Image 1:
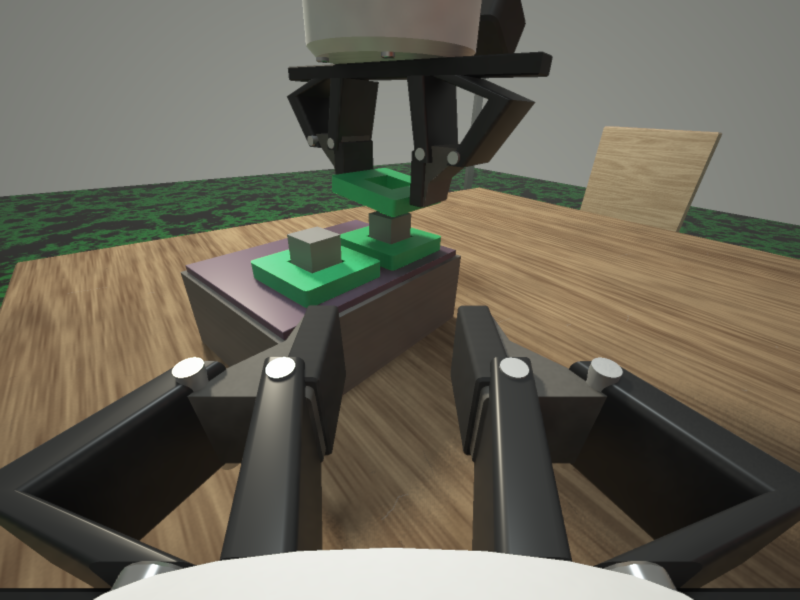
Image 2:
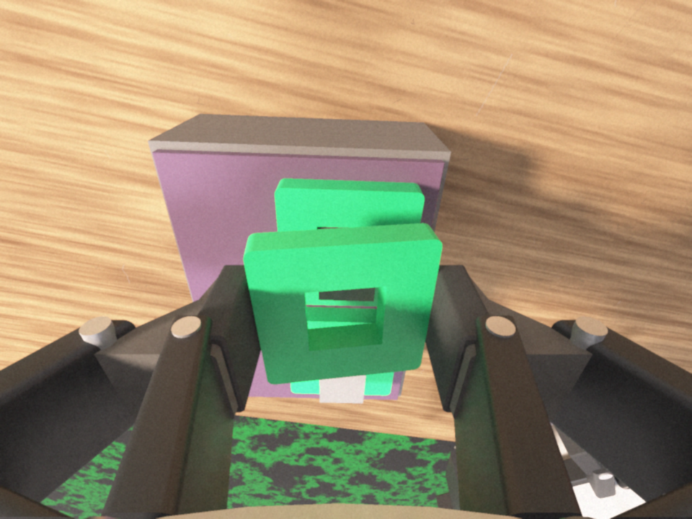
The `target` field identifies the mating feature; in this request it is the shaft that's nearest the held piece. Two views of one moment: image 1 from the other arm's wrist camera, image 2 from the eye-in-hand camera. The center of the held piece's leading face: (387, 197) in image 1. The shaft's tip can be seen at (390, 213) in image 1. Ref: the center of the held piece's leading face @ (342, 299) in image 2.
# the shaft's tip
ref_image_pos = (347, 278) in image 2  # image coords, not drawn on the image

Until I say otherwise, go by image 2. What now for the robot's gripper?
Swing the held piece's rear end 7° left, pivoting on its leading end. Turn it 2° clockwise, as seen from its rear end. Shift the held piece 1 mm right. Then guide it straight on.
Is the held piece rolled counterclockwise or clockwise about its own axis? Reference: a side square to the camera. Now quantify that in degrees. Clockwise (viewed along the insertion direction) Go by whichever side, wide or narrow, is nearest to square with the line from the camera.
8° clockwise
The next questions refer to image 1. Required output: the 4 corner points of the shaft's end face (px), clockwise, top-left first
(368, 213), (389, 207), (411, 213), (391, 219)
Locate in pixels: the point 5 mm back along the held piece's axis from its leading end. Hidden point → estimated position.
(388, 187)
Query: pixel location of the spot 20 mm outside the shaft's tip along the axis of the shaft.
(390, 171)
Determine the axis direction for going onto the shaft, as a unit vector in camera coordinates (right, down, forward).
[-0.03, 0.87, 0.49]
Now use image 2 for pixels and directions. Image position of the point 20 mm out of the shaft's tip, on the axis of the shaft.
(347, 334)
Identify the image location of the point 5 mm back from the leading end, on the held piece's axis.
(344, 313)
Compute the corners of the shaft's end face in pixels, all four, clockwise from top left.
(318, 253), (378, 255), (373, 301), (318, 299)
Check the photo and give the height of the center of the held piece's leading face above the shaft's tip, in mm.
8
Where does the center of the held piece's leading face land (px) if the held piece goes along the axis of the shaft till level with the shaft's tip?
(342, 280)
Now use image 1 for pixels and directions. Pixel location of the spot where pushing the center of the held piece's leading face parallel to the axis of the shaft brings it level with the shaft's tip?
(387, 213)
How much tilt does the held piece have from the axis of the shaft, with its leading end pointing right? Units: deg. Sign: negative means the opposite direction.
-6
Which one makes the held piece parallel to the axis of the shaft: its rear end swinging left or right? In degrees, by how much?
6° left
